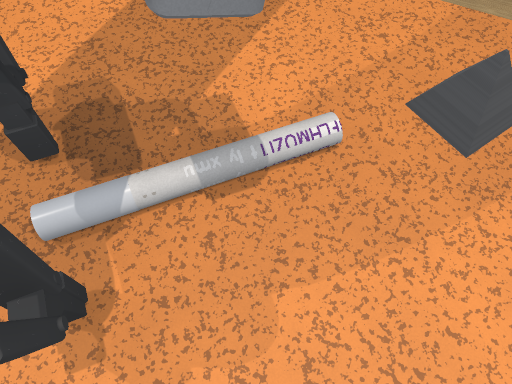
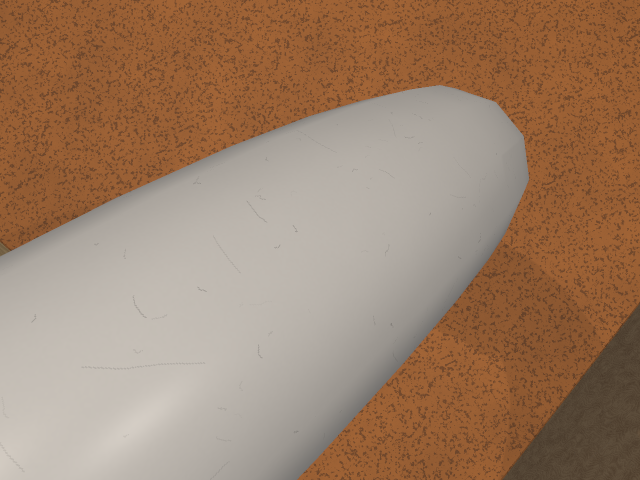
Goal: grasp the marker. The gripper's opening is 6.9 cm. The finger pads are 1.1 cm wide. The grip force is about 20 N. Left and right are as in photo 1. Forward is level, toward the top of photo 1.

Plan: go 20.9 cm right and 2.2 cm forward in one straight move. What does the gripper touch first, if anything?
The marker
